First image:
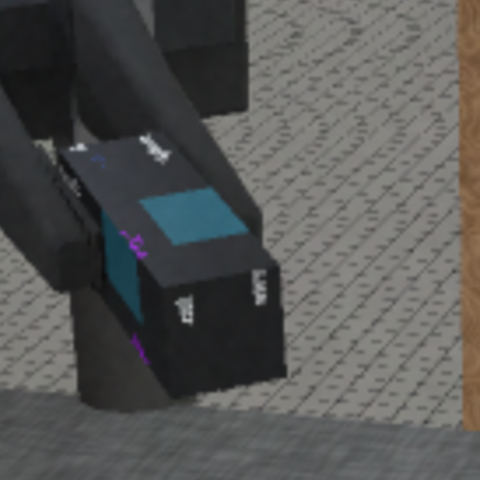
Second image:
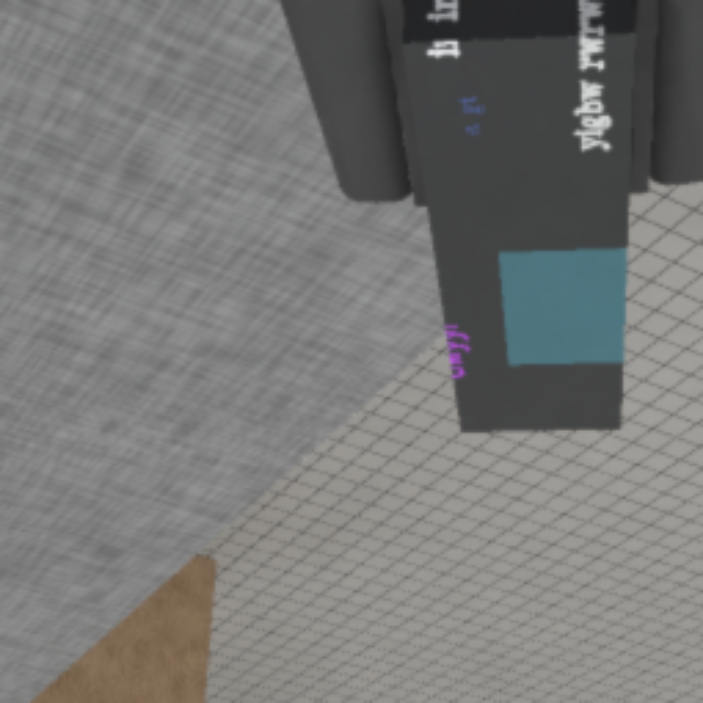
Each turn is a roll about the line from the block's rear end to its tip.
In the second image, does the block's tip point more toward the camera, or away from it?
away

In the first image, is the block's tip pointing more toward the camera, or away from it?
toward
